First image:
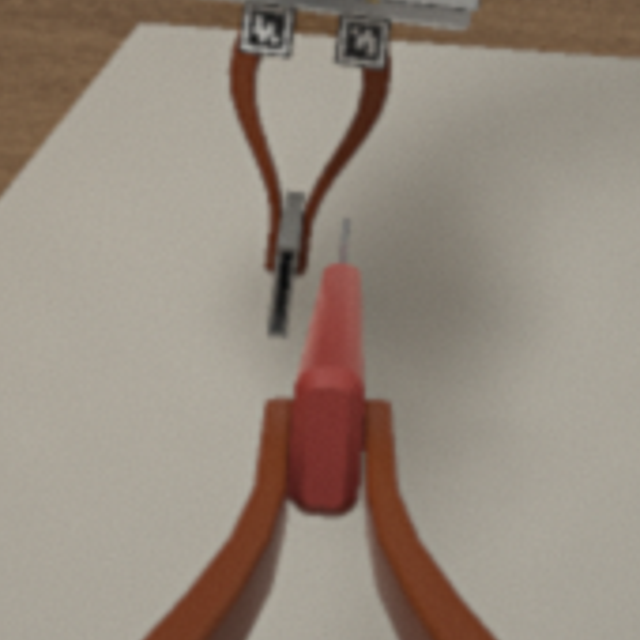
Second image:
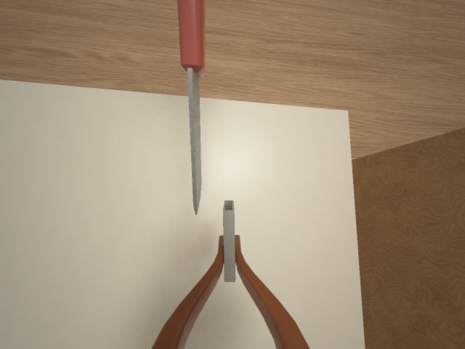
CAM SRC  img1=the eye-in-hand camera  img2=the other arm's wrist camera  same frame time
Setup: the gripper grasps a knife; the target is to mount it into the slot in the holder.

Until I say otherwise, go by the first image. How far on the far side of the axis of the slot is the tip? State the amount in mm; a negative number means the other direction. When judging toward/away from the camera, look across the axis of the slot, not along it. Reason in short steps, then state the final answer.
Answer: The first image: tip at x=344, y=260, slot at x=282, y=292
The second image: tip at x=198, y=204, slot at x=228, y=204
Let g be the gap along the axis, d the offset away from the first image's camera, and s the offset to the right in the first image
s ≈ 18.4 mm
In the first image it looks -11.6 mm out along the axis: 0.5 g + 0.87 d - 0.06 s = -11.6
In the second image it looks 0.3 mm out along the axis: 0.98 g + 0.21 d - 0.01 s = 0.3
Solving: g = 3.5 mm, d = -14.1 mm
Final answer: -14.1
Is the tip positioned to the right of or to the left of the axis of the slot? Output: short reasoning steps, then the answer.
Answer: Tip at x=344, y=260, slot at x=282, y=292
Gap along the axis ≈ 3.5 mm
Pushed straight in, it lands at x=344, y=255
Its miss has a component of 59.8 px to the right
Scale that way ≈ 3.24 px/mm
Offset = 59.8 / 3.24 = 18.5 mm
Final answer: Right
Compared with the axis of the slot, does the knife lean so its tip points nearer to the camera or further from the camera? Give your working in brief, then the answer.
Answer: If it were straight, the knife would be seen about 28° from end-on
It's seen about 8° from end-on
Its rear end leans 28 - 8 = 20° nearer to the camera, so its tip points further from the camera
Final answer: Further
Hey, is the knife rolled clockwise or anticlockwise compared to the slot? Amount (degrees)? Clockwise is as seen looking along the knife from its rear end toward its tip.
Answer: 4 degrees anticlockwise
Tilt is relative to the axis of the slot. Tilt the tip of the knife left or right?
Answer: Left
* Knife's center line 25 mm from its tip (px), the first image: x=343, y=274
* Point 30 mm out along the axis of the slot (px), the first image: x=274, y=347
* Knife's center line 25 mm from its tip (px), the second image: x=197, y=163
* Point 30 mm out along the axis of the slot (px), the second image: x=228, y=160
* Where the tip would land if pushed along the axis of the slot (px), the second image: x=198, y=210
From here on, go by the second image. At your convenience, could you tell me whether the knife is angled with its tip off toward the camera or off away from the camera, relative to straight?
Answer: Away
